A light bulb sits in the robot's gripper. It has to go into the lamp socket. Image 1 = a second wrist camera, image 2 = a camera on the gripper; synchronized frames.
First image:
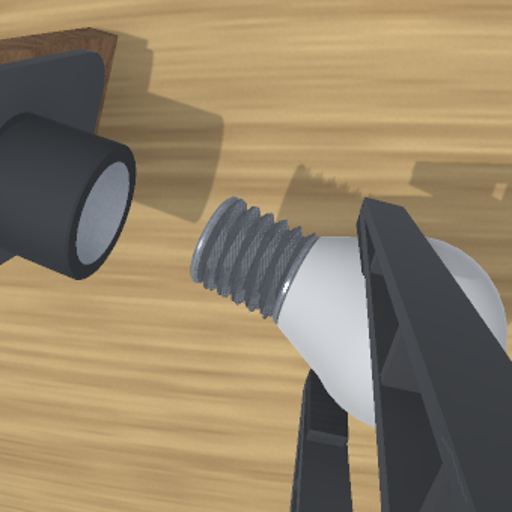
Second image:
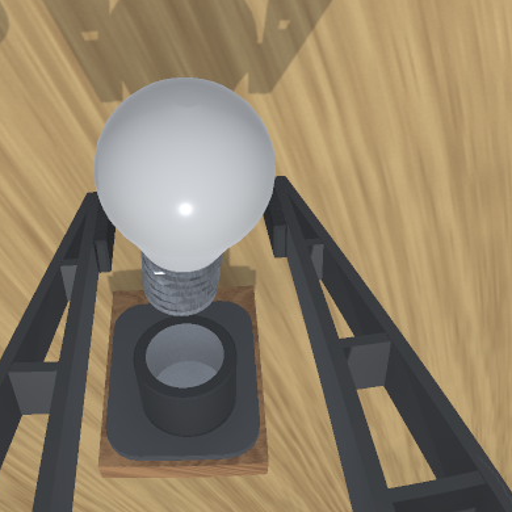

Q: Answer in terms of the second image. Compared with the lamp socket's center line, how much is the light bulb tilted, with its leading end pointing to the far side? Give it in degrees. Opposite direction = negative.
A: 5.0
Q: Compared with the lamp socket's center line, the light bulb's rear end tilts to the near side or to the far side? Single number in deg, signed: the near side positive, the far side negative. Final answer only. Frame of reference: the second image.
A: 5.0
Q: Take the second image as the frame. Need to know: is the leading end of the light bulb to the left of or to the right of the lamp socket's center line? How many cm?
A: right, 0.05 cm
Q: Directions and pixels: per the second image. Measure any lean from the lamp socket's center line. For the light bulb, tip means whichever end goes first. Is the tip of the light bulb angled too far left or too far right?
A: Too far left
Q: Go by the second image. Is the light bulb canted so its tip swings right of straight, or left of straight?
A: Left
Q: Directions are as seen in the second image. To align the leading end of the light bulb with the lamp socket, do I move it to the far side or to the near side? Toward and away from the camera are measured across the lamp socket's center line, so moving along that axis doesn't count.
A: near side
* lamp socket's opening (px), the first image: (103, 213)
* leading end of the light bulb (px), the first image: (213, 238)
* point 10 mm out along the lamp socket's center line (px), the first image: (155, 233)
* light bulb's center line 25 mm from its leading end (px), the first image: (343, 302)
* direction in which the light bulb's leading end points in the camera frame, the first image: [-0.89, -0.43, 0.15]
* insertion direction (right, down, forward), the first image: [-0.94, -0.33, 0.11]
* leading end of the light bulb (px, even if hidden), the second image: (180, 286)
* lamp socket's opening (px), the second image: (184, 354)
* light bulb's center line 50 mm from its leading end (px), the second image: (186, 112)
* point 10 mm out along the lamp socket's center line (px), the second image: (182, 330)
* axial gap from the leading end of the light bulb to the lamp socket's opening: 1.83 cm
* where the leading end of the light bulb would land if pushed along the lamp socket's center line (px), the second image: (184, 333)
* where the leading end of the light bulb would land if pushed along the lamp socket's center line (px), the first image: (119, 204)
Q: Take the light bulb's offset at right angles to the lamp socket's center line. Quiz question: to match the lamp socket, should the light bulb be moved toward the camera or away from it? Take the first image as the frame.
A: Toward it
